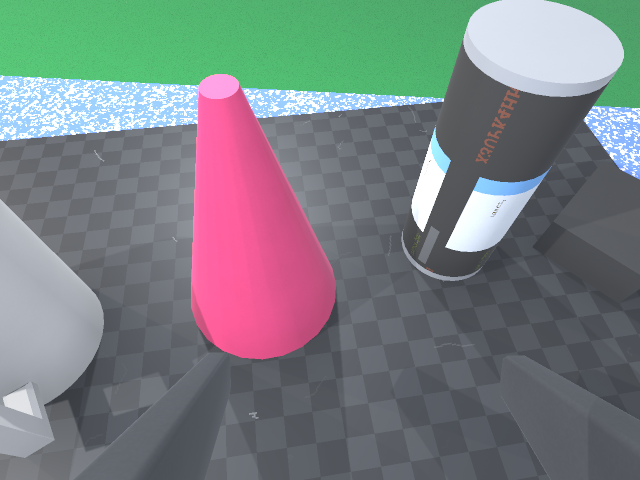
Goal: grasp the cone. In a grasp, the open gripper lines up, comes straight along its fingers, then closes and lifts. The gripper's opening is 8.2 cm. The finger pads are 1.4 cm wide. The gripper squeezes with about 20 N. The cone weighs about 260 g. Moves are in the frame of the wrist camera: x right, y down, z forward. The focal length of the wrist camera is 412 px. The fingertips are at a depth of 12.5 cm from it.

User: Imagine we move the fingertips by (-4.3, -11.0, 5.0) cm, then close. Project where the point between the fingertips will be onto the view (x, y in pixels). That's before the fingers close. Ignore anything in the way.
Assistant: (251, 75)

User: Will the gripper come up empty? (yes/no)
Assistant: no

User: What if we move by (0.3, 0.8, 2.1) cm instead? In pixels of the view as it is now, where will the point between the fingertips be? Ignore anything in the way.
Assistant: (367, 377)

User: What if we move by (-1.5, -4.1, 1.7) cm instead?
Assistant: (315, 237)

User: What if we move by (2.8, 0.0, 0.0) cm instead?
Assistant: (457, 373)

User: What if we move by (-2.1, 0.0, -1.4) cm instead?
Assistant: (293, 390)
